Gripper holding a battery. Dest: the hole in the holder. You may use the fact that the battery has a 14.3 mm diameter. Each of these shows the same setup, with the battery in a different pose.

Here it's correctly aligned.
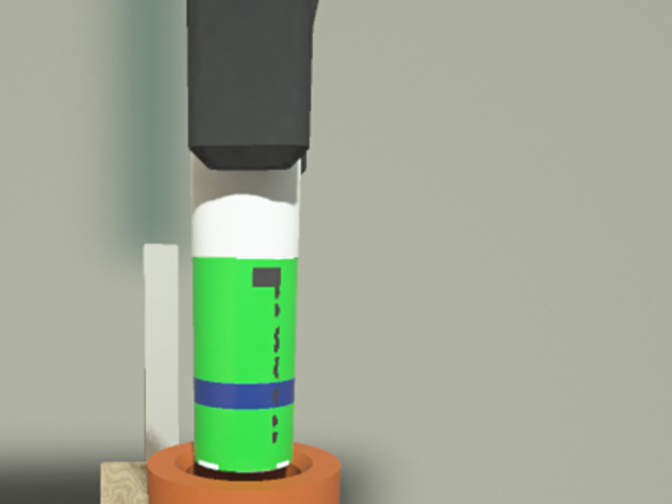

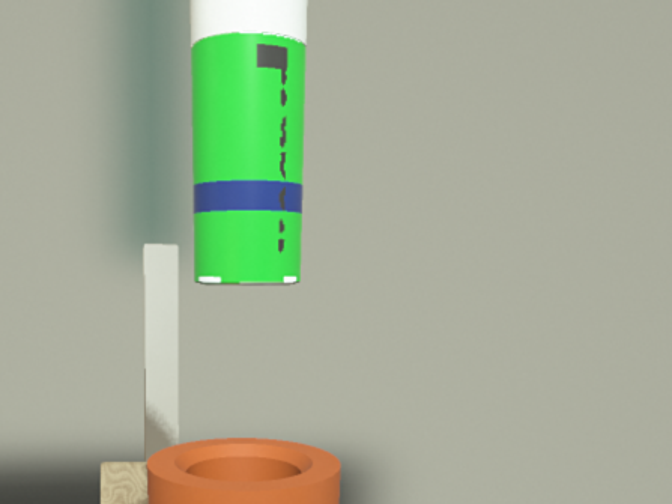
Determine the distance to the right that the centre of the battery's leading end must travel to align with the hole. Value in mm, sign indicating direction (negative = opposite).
0

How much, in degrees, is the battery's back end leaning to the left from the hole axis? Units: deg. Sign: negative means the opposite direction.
0

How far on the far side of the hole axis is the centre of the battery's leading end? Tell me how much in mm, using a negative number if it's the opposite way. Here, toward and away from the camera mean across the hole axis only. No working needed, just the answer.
-1

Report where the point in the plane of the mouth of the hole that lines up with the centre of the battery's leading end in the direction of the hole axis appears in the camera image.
(245, 462)

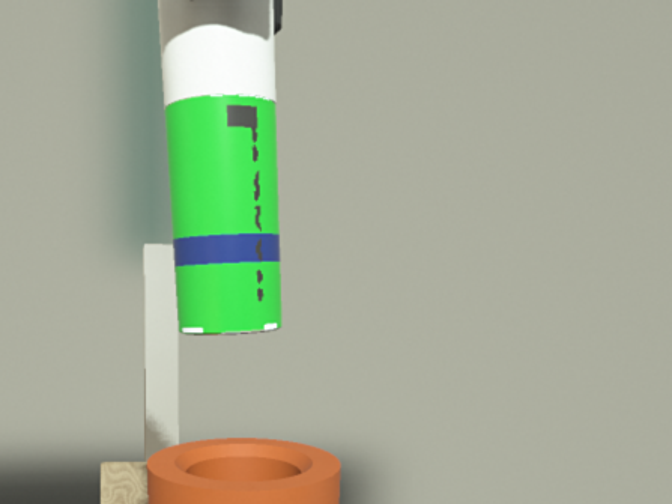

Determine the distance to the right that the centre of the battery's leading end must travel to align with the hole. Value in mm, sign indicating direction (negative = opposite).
2

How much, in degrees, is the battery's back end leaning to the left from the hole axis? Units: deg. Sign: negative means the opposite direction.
3

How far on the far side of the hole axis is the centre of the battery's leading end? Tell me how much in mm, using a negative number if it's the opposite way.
0

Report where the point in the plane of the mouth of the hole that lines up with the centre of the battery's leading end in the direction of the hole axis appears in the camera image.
(230, 461)

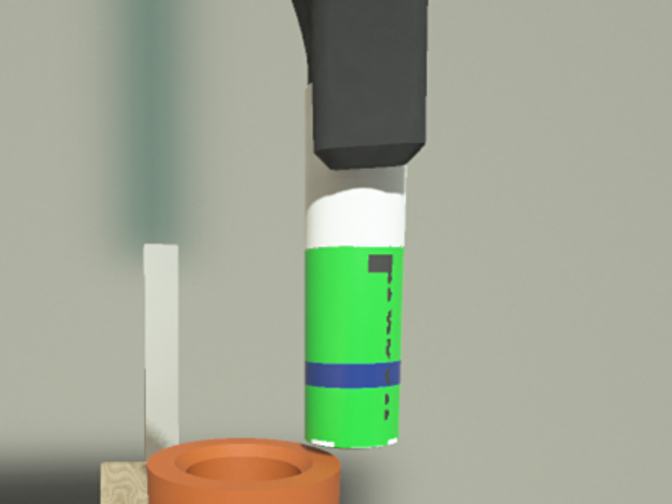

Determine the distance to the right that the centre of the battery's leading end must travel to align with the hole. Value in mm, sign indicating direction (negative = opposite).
-16

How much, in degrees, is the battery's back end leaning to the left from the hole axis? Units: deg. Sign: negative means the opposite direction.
2

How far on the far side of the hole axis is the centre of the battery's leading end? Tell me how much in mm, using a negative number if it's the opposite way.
8

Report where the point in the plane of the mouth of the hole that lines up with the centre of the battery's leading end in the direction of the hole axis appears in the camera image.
(350, 450)
